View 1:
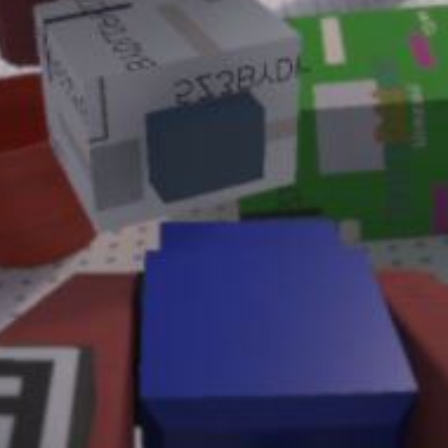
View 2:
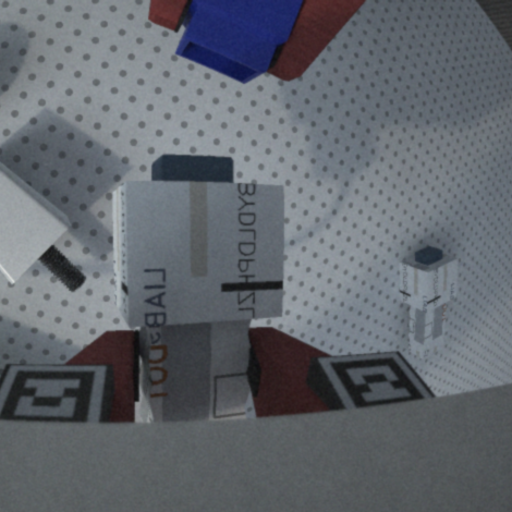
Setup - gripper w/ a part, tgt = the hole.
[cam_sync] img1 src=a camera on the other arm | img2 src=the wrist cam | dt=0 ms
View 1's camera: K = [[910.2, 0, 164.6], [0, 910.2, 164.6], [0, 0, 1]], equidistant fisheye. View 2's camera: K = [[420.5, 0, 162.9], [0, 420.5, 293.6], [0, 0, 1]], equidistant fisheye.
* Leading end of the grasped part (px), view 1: (216, 158)
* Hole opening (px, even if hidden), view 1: (244, 278)
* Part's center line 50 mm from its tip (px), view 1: (108, 24)
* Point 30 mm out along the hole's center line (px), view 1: (227, 174)
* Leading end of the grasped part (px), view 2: (190, 159)
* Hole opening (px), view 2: (217, 62)
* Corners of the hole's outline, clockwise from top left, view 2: (189, 41), (257, 71), (241, 81), (180, 55)
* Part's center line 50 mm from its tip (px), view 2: (191, 370)
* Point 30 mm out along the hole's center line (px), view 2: (172, 173)
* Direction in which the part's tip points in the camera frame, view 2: [-0.01, -0.99, -0.16]
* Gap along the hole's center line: 25.6 mm
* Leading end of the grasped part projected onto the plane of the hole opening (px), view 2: (230, 61)
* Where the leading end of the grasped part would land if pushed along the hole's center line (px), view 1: (228, 246)
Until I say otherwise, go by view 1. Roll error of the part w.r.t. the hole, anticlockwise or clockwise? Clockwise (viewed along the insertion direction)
Clockwise
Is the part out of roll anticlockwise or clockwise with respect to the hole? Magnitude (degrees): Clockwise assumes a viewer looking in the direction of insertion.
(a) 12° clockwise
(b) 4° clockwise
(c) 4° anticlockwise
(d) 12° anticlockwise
b
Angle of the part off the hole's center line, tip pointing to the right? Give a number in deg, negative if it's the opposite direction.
19
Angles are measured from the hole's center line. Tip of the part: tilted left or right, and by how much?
Right by 19°
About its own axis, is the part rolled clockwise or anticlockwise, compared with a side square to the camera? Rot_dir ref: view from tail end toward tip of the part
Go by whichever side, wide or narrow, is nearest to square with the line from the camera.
Anticlockwise
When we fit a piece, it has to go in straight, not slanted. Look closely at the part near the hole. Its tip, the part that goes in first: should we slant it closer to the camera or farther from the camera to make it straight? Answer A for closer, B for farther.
A
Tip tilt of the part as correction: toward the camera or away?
As correction, the tip should be tilted 12° toward the camera.
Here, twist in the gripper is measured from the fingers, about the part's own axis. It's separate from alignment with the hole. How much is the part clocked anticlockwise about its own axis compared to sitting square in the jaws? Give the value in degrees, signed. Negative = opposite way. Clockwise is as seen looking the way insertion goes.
-10
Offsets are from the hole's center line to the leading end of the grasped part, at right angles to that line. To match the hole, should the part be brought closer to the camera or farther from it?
Farther
